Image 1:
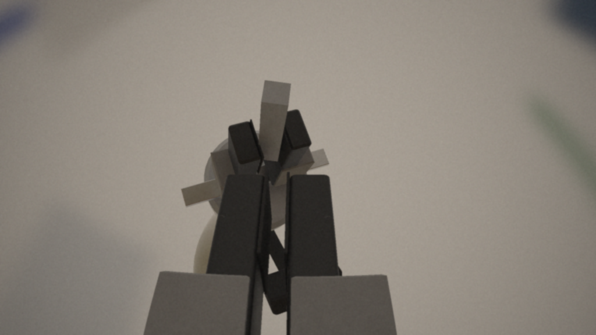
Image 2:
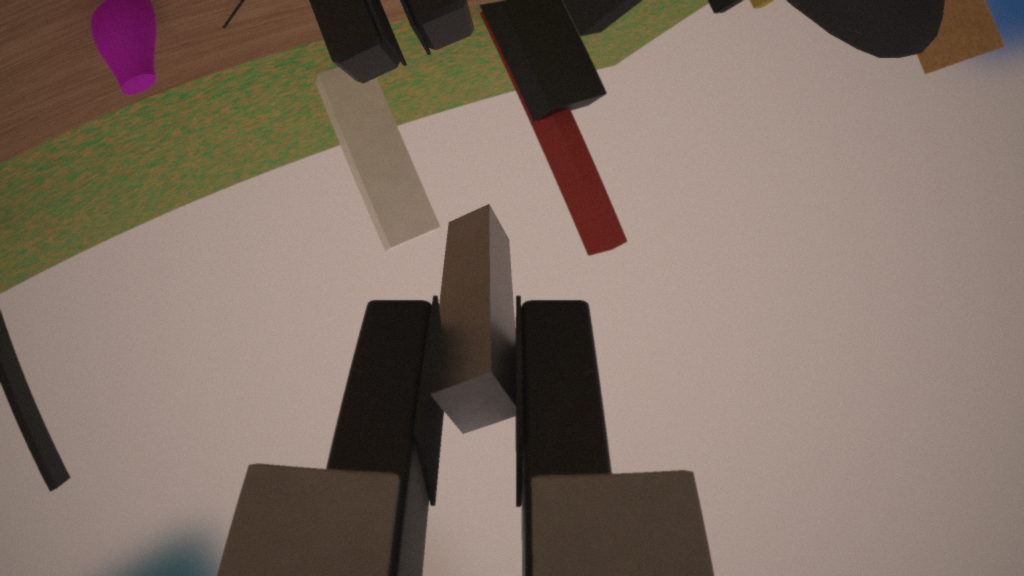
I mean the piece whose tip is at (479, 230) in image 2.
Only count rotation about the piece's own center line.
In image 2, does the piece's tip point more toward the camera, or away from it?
away
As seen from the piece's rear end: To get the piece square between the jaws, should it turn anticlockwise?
no
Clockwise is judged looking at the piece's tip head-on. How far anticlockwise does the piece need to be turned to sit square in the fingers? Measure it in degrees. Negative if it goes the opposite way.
25
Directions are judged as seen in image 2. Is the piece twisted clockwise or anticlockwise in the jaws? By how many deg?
25° anticlockwise
